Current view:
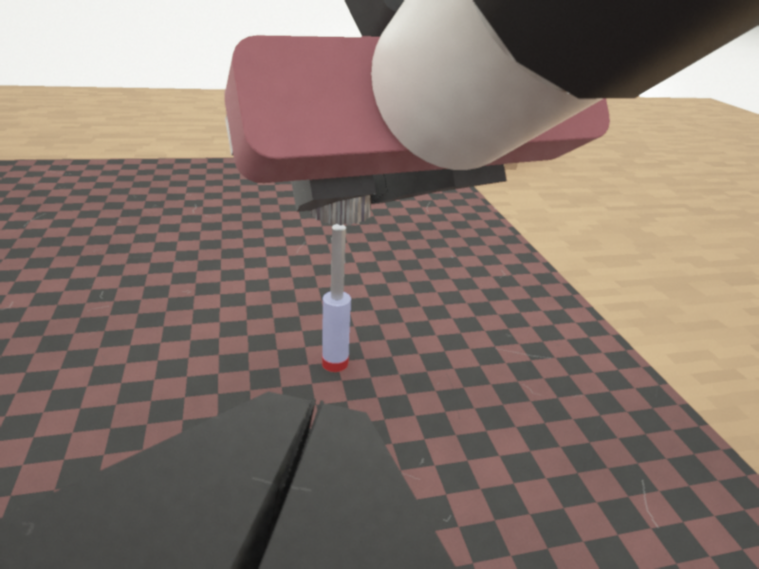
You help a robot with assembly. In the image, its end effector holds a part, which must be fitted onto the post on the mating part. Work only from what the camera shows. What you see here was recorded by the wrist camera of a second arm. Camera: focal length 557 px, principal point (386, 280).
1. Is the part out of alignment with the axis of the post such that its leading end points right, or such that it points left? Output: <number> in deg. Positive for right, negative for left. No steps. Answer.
0.0
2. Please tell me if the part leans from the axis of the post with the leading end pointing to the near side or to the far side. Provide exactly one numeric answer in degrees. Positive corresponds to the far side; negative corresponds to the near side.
0.0
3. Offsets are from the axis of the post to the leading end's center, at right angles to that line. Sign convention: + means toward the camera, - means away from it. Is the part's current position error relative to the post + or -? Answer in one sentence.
The error is +.
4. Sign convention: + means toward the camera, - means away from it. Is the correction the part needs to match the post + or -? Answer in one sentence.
The correction is -.
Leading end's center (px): (340, 212)
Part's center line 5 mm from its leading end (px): (340, 203)
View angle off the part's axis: 66.1 degrees
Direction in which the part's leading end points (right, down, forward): [-0.07, 0.86, 0.51]
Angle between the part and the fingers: 54.1 degrees
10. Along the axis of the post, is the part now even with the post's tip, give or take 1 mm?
No
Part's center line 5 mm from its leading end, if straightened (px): (340, 203)
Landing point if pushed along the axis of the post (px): (339, 232)
